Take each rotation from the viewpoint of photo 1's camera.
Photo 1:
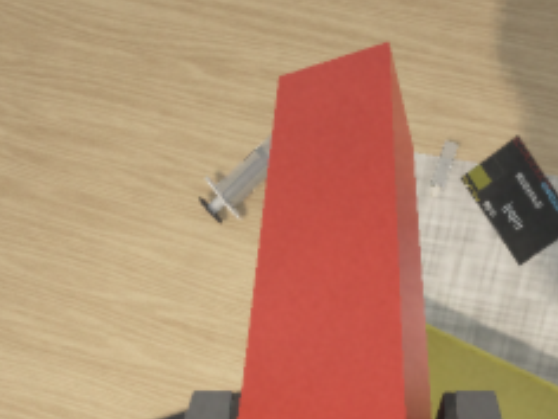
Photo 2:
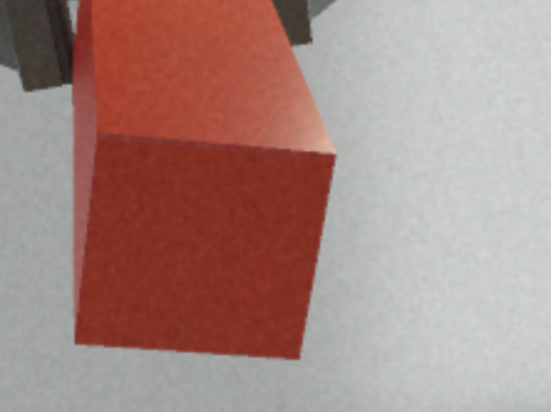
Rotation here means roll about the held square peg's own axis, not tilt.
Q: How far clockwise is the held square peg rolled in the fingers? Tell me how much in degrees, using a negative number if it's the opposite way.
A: -16
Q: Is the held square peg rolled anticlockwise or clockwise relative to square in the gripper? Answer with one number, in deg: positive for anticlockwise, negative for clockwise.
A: 16
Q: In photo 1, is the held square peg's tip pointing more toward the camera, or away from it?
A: Away
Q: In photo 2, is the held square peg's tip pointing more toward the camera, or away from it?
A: Toward
